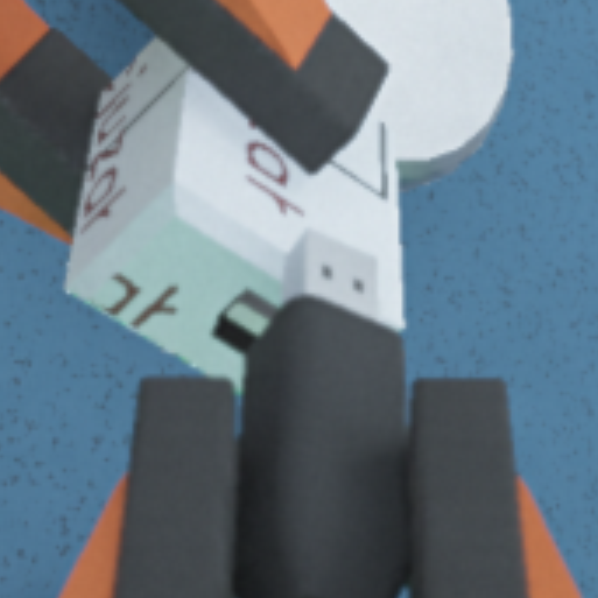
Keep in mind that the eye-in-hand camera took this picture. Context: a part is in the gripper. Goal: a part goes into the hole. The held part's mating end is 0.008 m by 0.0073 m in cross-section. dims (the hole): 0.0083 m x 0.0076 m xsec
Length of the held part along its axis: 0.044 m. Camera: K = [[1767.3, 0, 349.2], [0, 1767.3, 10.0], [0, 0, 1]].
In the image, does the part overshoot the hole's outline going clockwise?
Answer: No.
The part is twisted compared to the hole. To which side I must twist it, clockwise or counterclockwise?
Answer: Clockwise
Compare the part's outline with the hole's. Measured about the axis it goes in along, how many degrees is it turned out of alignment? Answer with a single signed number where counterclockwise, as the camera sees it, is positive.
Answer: +10 degrees
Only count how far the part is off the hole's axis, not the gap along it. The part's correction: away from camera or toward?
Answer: Away from the camera.
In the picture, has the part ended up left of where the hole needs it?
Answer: No
